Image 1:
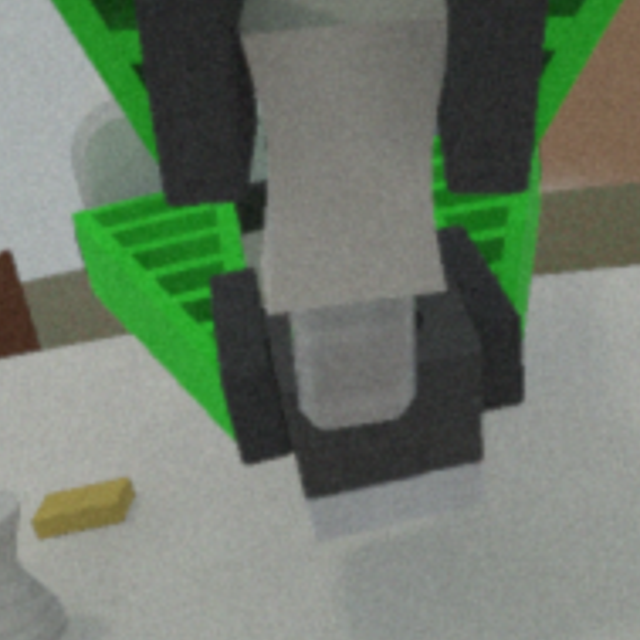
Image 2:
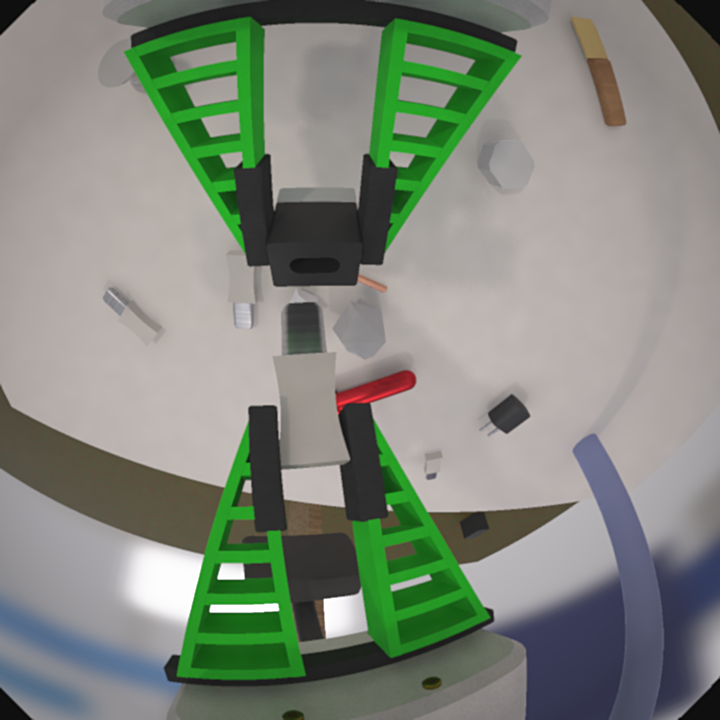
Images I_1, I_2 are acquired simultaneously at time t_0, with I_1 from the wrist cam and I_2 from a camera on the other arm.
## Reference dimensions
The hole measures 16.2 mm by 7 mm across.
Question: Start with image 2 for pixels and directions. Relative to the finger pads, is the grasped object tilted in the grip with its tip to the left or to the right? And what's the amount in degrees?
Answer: 0°

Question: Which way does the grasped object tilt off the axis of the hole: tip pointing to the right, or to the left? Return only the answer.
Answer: Left

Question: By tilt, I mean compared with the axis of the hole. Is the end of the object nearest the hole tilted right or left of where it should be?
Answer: left

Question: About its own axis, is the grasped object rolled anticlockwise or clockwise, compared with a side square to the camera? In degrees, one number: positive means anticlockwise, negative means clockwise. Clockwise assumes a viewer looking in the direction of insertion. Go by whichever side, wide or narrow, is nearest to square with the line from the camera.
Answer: 0

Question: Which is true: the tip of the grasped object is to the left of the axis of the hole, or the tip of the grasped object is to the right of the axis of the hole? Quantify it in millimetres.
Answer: Left, 3.9 mm

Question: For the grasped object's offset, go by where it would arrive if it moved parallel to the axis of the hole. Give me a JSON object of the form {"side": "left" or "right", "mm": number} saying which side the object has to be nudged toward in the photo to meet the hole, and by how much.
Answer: {"side": "right", "mm": 3.9}

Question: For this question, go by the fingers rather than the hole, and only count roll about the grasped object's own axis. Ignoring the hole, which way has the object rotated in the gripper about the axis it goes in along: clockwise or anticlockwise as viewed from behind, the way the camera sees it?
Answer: anticlockwise

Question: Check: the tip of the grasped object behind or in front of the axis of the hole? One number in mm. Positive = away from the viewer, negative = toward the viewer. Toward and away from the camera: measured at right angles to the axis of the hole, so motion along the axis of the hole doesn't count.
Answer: 18.7

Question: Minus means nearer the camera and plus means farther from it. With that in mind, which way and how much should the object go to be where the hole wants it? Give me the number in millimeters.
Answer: -18.7 mm

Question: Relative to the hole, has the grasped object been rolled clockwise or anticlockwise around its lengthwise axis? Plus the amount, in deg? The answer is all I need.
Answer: Clockwise, 2°

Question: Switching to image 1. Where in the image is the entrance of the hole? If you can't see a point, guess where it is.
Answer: (368, 327)

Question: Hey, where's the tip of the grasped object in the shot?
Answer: (357, 411)

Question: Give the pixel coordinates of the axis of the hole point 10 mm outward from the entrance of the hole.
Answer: (362, 273)

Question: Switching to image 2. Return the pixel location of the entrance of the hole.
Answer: (314, 265)

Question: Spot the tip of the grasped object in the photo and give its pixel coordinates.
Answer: (301, 306)

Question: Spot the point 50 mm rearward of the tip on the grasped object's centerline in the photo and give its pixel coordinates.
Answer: (311, 444)

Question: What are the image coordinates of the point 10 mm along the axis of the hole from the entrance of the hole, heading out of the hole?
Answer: (314, 288)

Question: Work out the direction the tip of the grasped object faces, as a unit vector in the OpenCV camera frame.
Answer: [-0.14, -0.89, 0.44]

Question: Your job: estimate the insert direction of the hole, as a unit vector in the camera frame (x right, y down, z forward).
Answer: [-0.07, -0.88, 0.46]

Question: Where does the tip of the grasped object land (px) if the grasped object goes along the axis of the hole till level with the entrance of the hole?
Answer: (301, 301)

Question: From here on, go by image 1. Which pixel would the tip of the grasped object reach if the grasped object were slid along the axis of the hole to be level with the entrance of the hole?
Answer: (359, 422)
